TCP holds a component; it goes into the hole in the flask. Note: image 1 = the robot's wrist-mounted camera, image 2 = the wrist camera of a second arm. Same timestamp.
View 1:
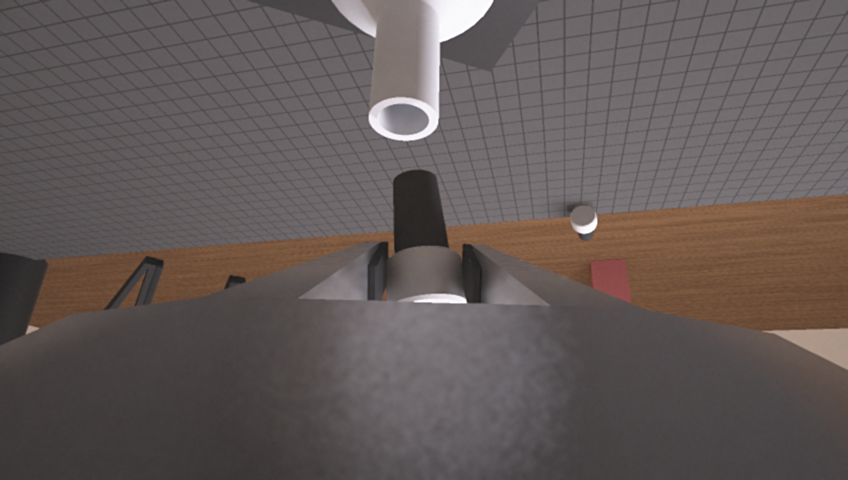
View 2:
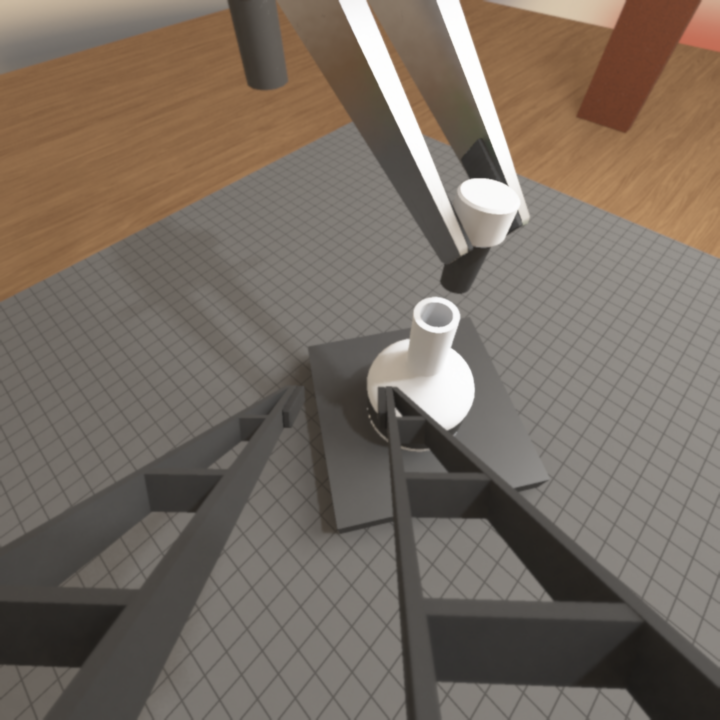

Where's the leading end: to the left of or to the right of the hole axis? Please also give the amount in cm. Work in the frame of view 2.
0.48 cm right

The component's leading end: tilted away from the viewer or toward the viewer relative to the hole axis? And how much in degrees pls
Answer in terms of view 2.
5 degrees toward

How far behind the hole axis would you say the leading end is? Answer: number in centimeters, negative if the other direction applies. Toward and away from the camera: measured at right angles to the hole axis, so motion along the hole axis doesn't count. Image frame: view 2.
+0.17

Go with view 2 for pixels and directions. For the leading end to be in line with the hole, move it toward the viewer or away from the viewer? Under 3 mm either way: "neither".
neither

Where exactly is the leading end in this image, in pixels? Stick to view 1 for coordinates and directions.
[415, 181]

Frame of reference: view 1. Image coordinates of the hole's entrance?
[403, 120]

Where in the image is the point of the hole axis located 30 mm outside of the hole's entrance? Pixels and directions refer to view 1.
[399, 202]

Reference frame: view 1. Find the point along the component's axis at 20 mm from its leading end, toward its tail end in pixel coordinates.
[420, 239]

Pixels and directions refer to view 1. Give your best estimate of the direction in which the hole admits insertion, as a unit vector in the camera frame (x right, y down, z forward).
[0.03, -0.91, 0.40]

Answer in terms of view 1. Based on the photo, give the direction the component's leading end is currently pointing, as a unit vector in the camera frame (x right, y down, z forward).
[-0.09, -0.91, 0.40]

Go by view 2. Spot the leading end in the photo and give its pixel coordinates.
[455, 283]

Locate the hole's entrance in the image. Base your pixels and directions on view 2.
[436, 314]

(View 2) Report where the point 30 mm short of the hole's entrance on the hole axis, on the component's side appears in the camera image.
[447, 268]

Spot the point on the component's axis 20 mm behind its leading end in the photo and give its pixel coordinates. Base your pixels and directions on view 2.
[469, 245]

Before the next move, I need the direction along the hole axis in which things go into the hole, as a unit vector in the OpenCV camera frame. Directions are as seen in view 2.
[0.02, 0.55, 0.84]

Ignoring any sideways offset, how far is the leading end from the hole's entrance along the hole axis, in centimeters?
2.12 cm

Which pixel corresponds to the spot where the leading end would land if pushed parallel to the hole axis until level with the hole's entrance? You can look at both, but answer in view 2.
[446, 314]

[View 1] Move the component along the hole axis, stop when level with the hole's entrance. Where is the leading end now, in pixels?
[417, 125]

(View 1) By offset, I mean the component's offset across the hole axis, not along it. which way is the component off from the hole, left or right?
right

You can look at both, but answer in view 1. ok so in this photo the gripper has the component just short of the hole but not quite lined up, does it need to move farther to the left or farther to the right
farther to the left
